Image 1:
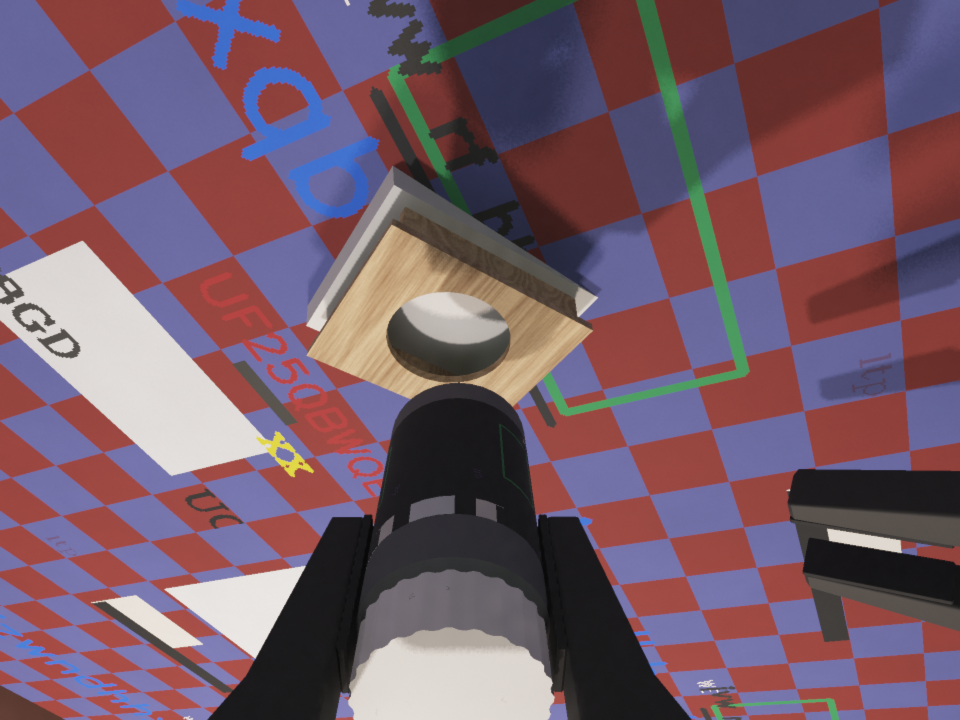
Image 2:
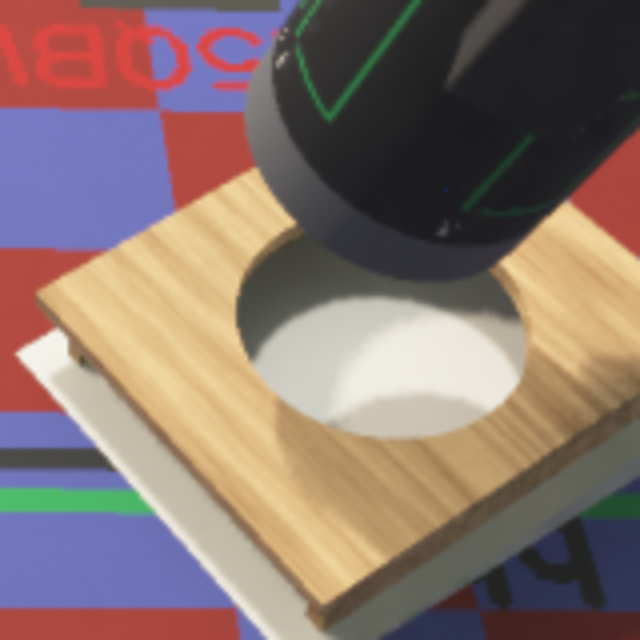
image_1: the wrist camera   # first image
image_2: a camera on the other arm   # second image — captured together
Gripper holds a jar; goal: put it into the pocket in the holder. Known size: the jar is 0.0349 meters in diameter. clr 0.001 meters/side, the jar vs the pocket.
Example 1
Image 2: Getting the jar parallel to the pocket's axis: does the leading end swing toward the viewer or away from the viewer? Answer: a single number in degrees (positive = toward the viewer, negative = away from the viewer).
4
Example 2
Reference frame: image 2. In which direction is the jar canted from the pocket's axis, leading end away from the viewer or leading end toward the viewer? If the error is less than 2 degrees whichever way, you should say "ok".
away
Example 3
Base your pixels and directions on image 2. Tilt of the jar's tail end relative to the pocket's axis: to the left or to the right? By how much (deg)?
right, 18 degrees
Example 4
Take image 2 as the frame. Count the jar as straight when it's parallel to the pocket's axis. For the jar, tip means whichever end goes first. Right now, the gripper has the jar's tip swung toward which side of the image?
Left
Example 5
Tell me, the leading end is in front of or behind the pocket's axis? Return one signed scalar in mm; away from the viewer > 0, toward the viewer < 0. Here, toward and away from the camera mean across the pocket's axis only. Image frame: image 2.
-3.7
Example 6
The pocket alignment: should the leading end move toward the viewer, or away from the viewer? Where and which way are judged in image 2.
away
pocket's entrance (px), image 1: (448, 340)
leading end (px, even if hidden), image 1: (458, 436)
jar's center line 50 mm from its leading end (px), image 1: (454, 575)
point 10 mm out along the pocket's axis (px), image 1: (446, 364)
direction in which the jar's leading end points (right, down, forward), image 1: [-0.02, -0.45, 0.89]
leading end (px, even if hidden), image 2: (384, 154)
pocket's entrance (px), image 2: (381, 318)
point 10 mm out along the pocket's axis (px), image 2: (393, 268)
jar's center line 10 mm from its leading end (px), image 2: (425, 104)
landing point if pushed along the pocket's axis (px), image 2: (347, 334)
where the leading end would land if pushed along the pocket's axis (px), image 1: (462, 348)
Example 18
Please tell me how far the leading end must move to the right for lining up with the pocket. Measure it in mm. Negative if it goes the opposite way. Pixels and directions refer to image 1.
-4.3
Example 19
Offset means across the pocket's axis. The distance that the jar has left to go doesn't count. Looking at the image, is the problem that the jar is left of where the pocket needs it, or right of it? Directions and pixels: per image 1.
It's right of it.
